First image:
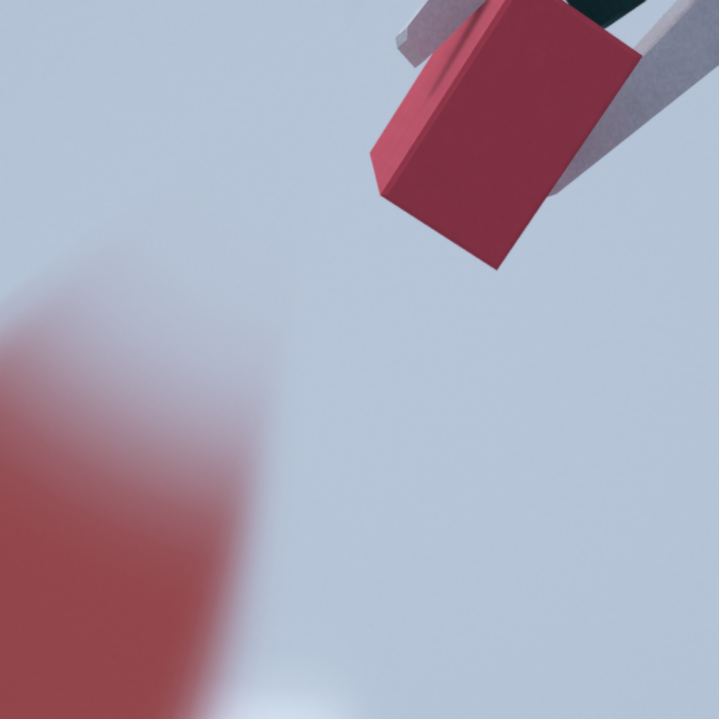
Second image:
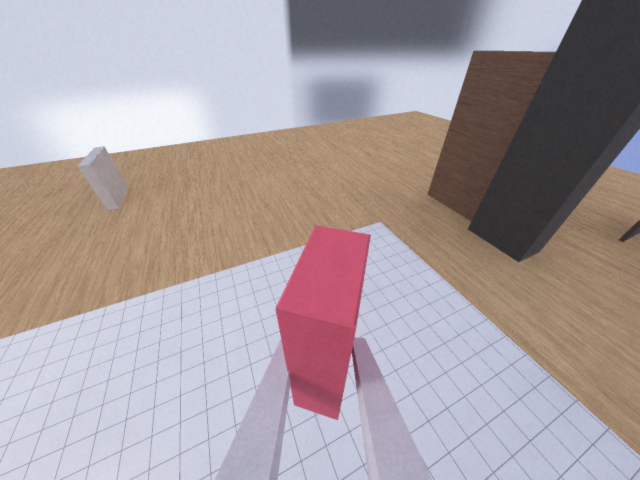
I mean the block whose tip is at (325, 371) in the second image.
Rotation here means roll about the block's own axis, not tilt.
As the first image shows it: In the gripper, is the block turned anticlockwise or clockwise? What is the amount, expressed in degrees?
anticlockwise, 14°

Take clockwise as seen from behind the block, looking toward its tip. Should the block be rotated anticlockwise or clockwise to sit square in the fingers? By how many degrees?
anticlockwise, 14°

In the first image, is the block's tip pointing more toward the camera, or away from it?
toward

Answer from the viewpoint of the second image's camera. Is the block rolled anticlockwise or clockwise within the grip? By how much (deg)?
clockwise, 14°
